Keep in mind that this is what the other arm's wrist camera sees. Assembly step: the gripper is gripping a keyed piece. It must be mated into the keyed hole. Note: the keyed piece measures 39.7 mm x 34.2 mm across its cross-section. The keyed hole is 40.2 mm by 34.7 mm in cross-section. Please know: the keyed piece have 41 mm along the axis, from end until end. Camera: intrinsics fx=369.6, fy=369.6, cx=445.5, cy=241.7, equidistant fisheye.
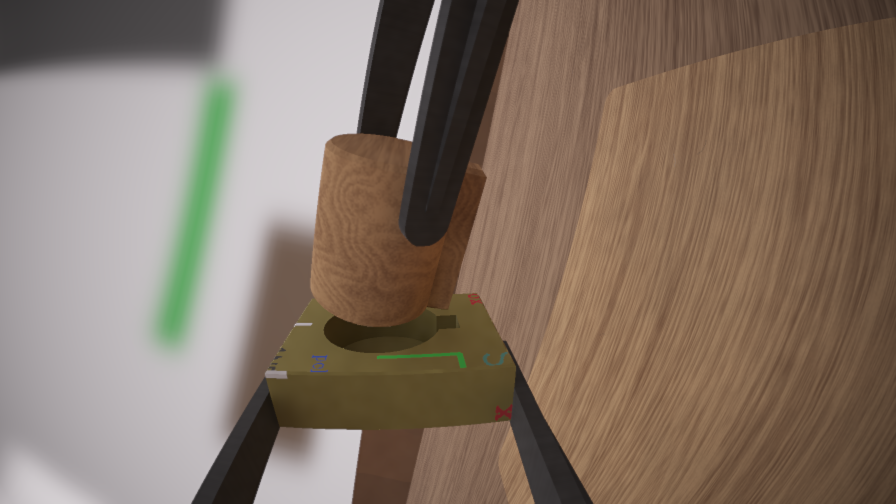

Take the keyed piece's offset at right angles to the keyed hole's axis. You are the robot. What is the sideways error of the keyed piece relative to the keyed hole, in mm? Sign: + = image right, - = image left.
-2.7 mm
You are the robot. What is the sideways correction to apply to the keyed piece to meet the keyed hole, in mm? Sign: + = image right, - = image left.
+2.7 mm
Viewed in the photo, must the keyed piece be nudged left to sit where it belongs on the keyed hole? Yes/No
No
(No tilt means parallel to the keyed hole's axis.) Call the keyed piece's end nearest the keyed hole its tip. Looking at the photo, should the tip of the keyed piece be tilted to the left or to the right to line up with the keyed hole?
To the right.
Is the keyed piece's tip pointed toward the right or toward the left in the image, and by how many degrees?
Toward the left, 12°
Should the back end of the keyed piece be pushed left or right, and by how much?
Left, 12°
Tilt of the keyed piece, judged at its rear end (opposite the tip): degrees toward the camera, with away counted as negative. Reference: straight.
15°
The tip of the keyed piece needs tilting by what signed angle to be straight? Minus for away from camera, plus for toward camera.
+15°
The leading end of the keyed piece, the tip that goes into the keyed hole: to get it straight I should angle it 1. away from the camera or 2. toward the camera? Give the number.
2
